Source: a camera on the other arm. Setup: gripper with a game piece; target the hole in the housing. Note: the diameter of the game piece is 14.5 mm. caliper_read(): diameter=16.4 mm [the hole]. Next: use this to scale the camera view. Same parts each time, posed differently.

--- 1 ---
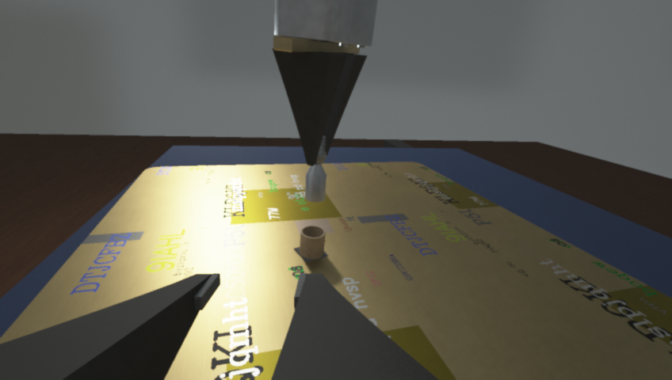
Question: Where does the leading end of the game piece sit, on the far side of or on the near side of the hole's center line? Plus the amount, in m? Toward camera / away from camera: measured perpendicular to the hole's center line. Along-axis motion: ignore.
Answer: near side, 0.005 m
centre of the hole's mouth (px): (313, 231)
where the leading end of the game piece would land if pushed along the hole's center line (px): (312, 234)

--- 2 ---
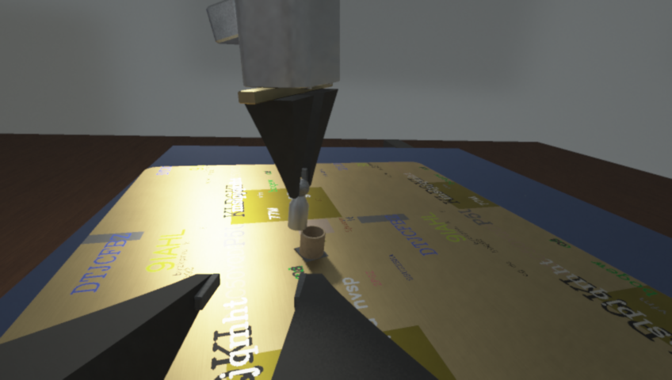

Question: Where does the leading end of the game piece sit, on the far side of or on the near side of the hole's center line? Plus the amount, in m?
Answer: 0.000 m
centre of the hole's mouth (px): (313, 231)
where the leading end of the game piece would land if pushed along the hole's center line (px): (297, 230)

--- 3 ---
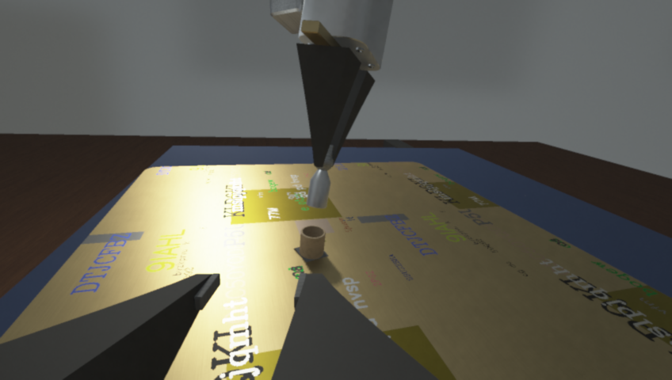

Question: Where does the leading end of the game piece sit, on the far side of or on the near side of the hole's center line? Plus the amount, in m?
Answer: near side, 0.010 m
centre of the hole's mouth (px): (313, 231)
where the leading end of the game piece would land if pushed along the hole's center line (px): (313, 238)

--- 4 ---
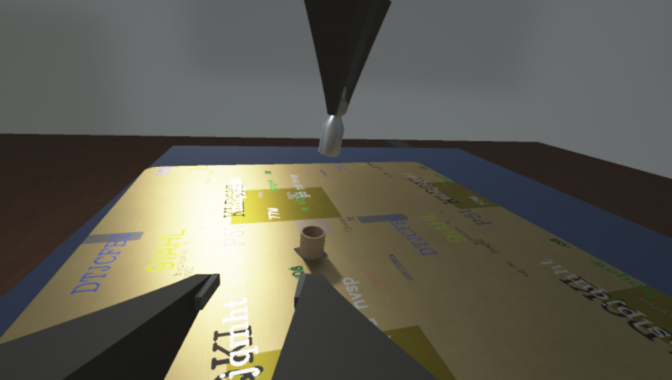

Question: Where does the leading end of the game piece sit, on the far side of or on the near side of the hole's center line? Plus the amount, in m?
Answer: near side, 0.001 m
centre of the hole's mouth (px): (313, 231)
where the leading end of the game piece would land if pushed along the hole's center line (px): (320, 232)

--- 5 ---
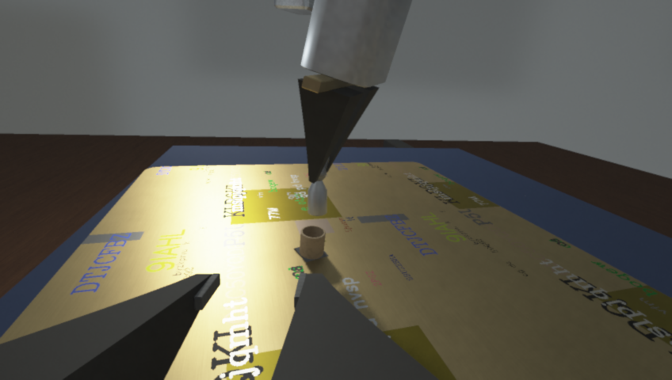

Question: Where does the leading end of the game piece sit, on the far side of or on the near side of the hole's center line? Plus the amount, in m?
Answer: far side, 0.007 m
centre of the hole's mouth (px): (313, 231)
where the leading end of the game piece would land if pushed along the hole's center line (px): (316, 227)

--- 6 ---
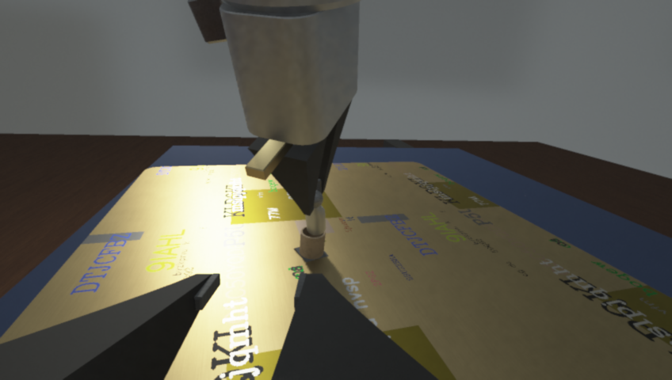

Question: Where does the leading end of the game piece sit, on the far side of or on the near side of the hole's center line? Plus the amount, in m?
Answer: far side, 0.001 m
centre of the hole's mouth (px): (313, 231)
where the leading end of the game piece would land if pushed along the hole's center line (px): (316, 231)

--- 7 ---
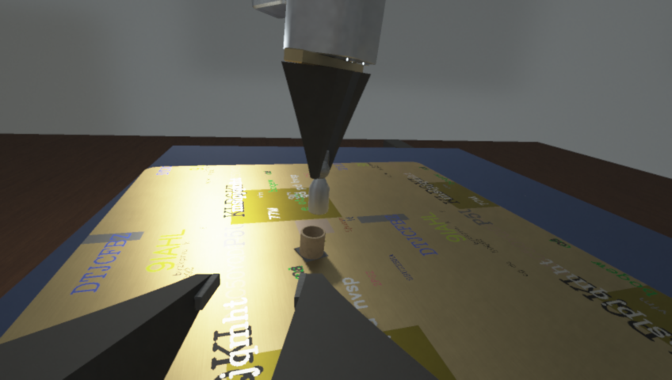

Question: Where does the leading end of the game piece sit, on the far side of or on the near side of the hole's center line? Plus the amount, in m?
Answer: near side, 0.005 m
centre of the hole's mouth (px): (313, 231)
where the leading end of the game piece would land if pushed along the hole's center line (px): (315, 235)

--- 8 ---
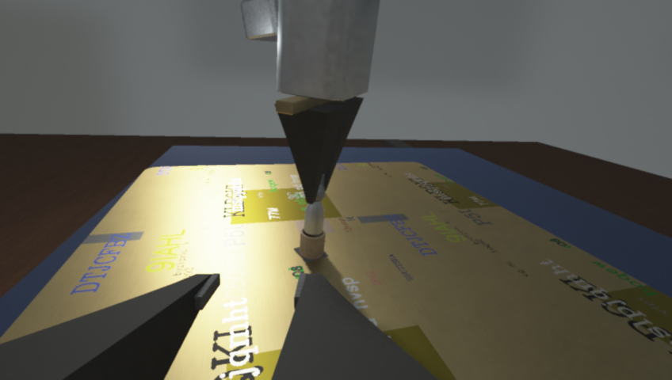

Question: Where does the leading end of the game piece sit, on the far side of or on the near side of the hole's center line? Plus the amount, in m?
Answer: 0.000 m
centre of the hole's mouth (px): (313, 231)
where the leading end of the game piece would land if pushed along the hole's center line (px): (313, 231)
